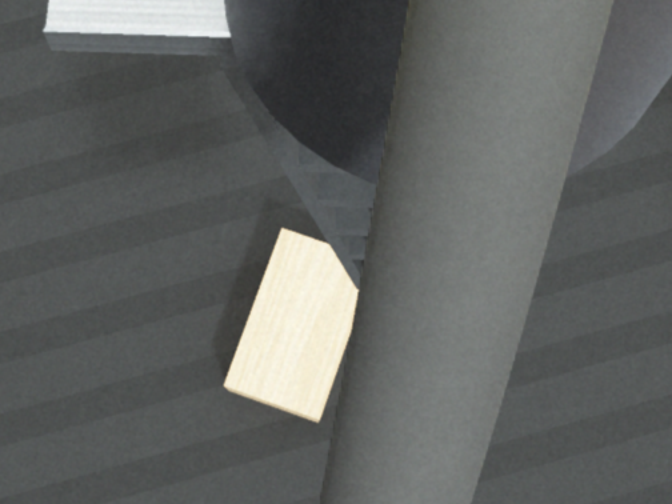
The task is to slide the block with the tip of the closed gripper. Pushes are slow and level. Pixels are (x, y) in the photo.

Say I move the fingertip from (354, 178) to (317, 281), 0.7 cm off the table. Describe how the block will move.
It slides along with almost no turn.

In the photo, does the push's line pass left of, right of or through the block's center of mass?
Through it

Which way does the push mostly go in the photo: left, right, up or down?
down
